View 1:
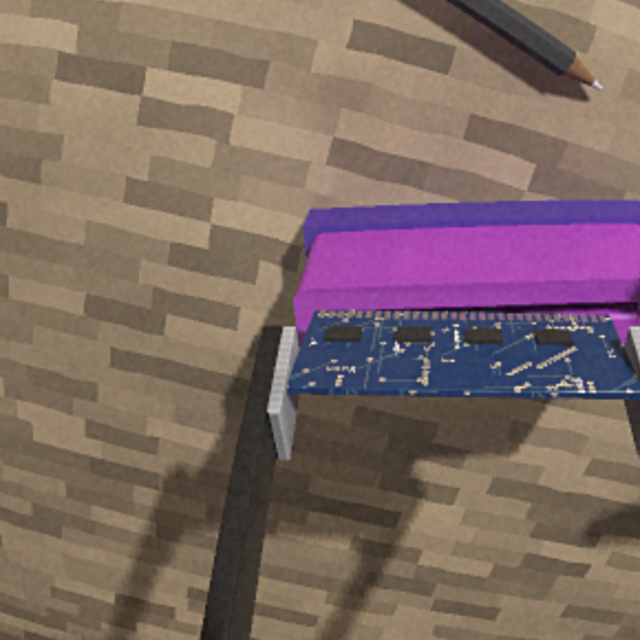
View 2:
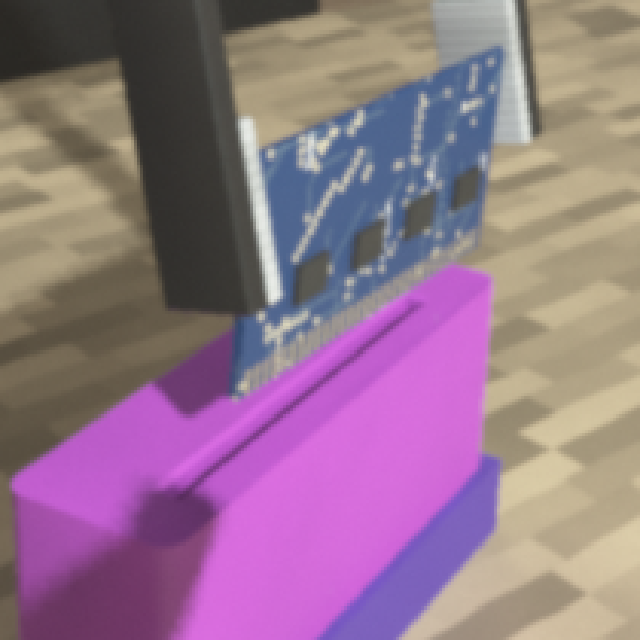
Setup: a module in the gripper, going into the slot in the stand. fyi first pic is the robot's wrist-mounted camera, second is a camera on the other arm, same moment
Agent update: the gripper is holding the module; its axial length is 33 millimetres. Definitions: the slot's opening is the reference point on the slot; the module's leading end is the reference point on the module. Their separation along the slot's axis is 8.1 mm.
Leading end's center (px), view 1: (462, 315)
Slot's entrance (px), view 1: (498, 313)
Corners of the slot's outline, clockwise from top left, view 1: (354, 313), (638, 303), (637, 315), (355, 325)
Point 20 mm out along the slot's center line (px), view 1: (507, 359)
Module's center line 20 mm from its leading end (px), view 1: (464, 358)
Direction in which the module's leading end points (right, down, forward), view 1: [0.03, -0.46, 0.89]
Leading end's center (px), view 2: (366, 314)
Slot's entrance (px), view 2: (307, 382)
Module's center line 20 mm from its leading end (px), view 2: (381, 184)
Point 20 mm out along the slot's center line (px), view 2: (311, 252)
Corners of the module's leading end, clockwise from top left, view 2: (232, 395), (465, 247), (474, 250), (242, 399)
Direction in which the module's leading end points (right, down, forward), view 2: [-0.11, 0.93, 0.36]
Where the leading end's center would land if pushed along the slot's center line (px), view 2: (364, 365)
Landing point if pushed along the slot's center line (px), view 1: (460, 298)
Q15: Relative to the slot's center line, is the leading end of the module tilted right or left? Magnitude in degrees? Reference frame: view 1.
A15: 1° right
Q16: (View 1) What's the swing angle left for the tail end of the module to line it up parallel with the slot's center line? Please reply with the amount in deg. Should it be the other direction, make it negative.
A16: -1
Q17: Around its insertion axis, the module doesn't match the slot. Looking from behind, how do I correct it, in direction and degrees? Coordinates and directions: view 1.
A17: Counter-clockwise by 2°
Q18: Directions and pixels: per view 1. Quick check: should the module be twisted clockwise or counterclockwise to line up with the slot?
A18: counterclockwise
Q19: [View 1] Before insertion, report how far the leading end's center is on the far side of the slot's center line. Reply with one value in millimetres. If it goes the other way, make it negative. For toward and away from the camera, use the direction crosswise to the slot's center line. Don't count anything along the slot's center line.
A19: -5.4
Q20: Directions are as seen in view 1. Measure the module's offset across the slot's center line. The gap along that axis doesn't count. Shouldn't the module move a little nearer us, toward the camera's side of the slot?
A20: No
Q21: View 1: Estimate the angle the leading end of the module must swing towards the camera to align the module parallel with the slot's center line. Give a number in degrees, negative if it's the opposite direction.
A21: 3
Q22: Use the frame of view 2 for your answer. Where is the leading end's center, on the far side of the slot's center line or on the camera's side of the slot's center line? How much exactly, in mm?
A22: 5.3 mm to the far side
